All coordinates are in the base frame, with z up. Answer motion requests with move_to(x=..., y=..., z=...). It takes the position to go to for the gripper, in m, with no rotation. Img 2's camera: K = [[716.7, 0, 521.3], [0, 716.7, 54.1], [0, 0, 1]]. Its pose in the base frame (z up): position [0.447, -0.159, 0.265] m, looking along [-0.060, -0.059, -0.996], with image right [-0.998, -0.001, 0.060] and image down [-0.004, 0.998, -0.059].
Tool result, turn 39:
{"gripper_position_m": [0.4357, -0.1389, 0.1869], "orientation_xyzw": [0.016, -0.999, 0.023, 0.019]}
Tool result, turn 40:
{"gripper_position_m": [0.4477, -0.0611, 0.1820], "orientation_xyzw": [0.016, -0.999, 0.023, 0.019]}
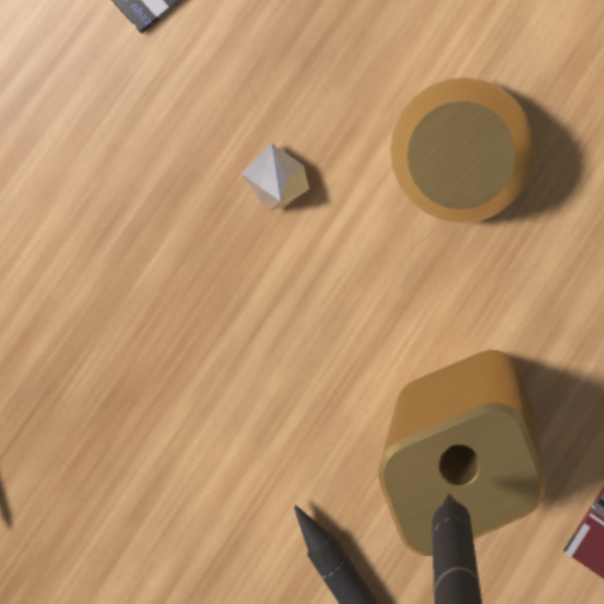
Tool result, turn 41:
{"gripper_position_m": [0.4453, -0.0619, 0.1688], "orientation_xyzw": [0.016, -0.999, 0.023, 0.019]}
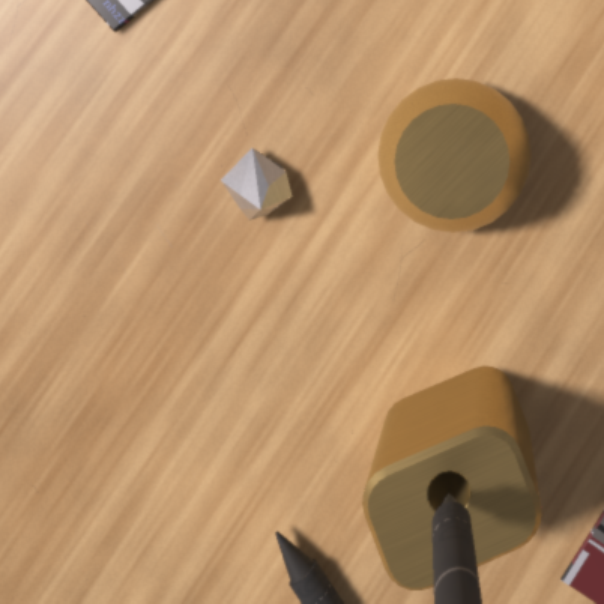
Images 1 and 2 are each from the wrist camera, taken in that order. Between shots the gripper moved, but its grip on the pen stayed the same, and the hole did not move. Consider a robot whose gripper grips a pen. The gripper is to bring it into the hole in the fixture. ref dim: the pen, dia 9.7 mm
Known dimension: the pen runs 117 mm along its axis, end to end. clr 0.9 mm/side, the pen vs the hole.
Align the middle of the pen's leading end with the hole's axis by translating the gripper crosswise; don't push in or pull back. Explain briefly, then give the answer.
Now at [0.4453, -0.0619, 0.1688]
Move by [0.0001, -0.0004, 0.0000]
x: 0.4453 + 0.0001 = 0.4454
y: -0.0619 - 0.0004 = -0.0623
z: 0.1688 + 0.0000 = 0.1688
Final answer: move_to(x=0.4454, y=-0.0623, z=0.1688)
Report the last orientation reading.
[0.016, -0.999, 0.023, 0.019]
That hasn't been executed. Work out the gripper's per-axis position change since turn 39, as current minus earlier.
[0.0096, 0.0770, -0.0181]
